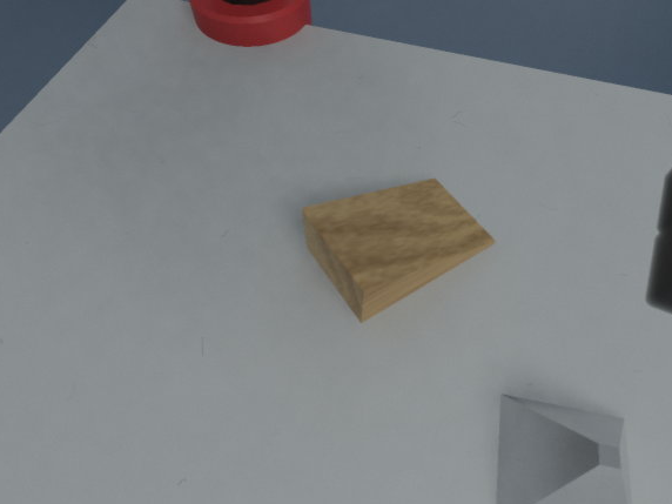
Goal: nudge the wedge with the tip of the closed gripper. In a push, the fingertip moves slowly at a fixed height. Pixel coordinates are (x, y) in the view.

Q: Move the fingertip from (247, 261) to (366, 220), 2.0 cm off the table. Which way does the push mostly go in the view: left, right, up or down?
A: right

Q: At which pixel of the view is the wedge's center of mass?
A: (384, 244)

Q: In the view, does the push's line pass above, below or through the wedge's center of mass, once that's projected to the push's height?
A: Above it

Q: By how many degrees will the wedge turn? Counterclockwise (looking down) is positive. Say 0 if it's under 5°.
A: -24
